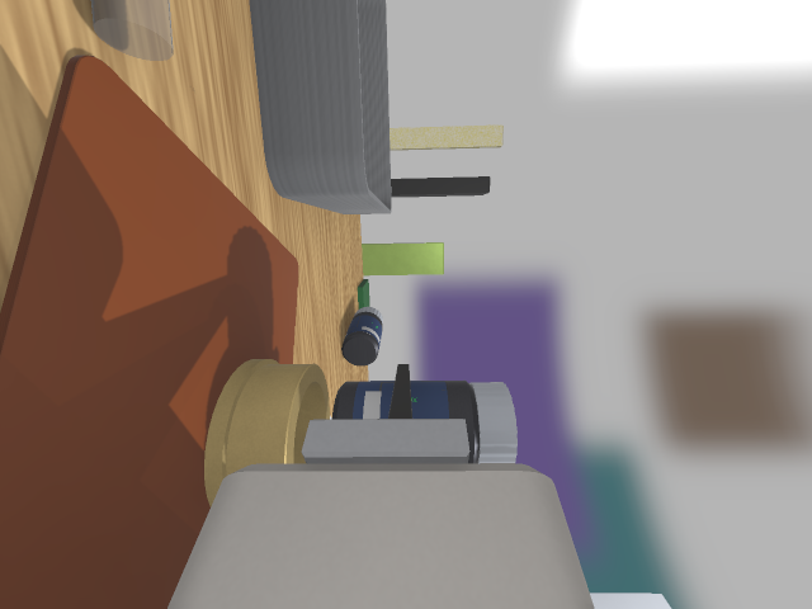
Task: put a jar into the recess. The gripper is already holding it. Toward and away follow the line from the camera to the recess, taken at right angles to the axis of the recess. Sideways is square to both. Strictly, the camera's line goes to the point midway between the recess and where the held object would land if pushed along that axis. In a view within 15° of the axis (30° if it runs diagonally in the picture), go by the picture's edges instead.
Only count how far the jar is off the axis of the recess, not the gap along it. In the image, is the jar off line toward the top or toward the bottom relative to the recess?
Toward the top
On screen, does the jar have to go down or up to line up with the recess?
Down
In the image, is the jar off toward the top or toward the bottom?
Top
